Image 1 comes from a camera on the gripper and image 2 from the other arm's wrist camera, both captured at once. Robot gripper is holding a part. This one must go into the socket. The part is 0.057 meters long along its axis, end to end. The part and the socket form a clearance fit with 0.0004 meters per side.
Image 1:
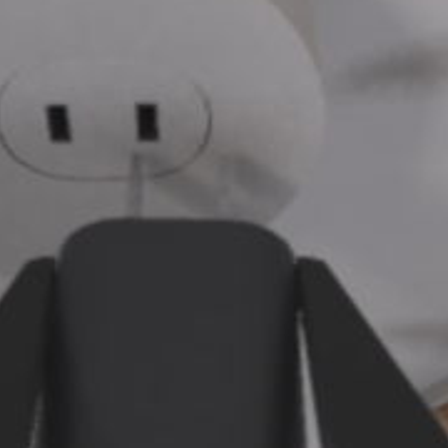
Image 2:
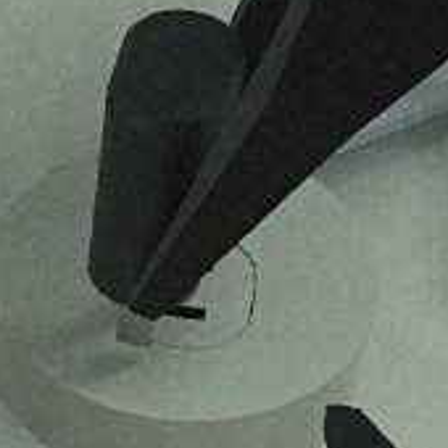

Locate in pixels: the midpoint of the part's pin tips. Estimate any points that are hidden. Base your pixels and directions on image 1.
(180, 166)

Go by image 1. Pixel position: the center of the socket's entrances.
(103, 123)

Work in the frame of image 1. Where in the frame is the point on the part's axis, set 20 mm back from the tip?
(176, 271)

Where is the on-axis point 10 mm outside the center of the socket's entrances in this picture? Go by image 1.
(100, 176)

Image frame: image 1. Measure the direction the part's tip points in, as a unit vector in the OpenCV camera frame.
[0.03, -0.71, 0.71]

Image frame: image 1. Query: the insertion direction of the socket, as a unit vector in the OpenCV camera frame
[0.00, -0.75, 0.66]

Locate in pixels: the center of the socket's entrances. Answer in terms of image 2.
(188, 287)

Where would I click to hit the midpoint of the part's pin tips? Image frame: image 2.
(139, 317)

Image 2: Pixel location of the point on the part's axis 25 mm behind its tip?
(155, 218)

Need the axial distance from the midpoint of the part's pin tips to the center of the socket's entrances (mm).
1.7

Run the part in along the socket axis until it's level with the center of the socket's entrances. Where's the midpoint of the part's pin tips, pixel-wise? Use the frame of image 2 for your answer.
(138, 323)

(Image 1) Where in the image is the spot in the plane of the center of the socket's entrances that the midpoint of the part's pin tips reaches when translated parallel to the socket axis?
(180, 158)

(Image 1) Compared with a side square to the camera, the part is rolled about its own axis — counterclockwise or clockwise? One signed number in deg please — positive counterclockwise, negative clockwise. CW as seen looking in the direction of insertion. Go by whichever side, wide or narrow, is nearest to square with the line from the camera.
+1

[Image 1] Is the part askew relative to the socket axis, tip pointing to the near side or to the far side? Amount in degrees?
4° to the far side

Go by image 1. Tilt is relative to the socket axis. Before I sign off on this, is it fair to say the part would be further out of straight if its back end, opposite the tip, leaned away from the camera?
No

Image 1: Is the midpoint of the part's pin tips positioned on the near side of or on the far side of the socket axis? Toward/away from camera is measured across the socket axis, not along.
far side

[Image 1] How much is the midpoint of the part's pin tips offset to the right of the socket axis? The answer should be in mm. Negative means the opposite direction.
+11.4

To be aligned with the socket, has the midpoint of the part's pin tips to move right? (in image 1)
no

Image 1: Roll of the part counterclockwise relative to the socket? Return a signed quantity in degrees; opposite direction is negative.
-1

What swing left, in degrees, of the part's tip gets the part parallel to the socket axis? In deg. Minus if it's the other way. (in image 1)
+2

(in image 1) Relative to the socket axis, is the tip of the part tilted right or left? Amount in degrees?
2° right

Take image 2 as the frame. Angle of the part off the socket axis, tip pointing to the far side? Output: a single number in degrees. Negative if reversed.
-1

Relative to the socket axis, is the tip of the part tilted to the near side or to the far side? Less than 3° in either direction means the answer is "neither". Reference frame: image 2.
neither
